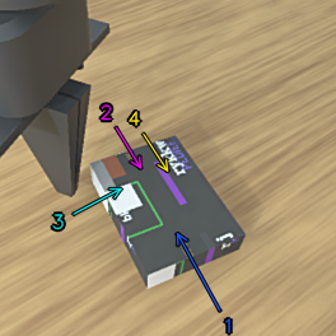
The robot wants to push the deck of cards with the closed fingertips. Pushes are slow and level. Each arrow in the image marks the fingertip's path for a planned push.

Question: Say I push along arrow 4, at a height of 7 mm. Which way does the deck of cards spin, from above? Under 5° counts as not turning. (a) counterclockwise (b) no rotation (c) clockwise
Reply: c
